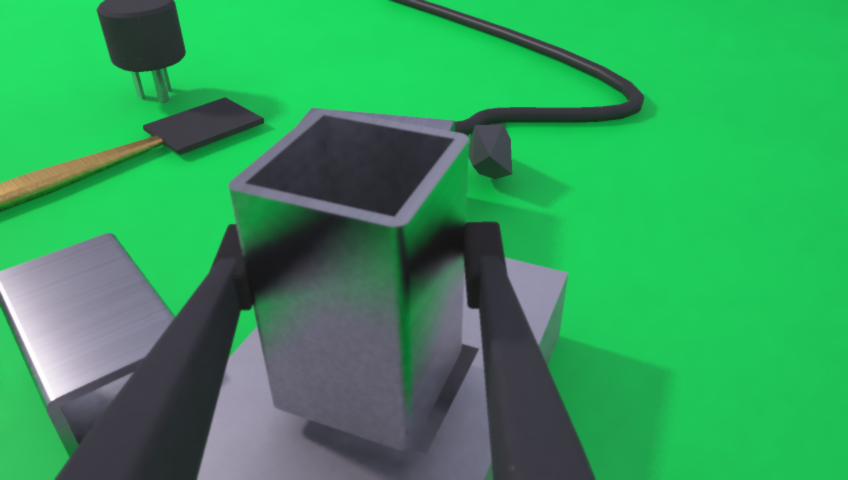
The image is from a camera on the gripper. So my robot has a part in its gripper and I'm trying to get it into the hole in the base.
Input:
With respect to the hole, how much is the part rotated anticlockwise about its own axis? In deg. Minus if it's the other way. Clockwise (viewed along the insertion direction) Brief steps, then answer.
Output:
Across its tip, its midline runs from (307, 354) to (439, 394)
Matched to the hole, that would run from (307, 353) to (439, 395)
So it's rolled about 1° anticlockwise
So: 1
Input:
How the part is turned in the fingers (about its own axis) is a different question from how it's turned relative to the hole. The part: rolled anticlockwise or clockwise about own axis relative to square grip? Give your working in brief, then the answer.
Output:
Across its tip, its midline runs from (307, 354) to (439, 394)
Square in the fingers, that would run from (297, 374) to (444, 373)
So it's rolled about 22° clockwise
So: Clockwise
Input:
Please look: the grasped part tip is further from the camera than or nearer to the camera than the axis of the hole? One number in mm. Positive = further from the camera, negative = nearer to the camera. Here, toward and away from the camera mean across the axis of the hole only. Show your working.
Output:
Tip at (371, 373), hole at (388, 376)
Gap along the axis ≈ 4.9 mm
Pushed straight in, it lands at (372, 390)
Its miss has a component of 12.7 px nearer to the camera
Scale that way ≈ 3.55 px/mm
Offset = 12.7 / 3.55 = 3.6 mm
So: -3.6
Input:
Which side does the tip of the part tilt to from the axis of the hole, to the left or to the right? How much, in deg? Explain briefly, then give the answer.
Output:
Tip at (371, 373)
50 mm back along its center line: (354, 160)
If it were straight, that would be at (354, 158)
The difference has a component of 0.4 px to the right
At about 6.2 px/mm, that's 0.4 / 6.2 = 0.1 mm
Its back end leans asin(0.1 / 50) = 0° that way
So: 0 degrees
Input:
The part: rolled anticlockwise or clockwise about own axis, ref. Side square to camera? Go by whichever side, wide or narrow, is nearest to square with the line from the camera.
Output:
Clockwise
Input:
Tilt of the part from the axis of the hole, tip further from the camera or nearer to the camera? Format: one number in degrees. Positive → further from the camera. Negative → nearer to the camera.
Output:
0
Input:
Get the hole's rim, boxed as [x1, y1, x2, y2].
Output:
[289, 313, 479, 454]
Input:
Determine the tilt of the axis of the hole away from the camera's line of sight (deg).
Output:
43 degrees
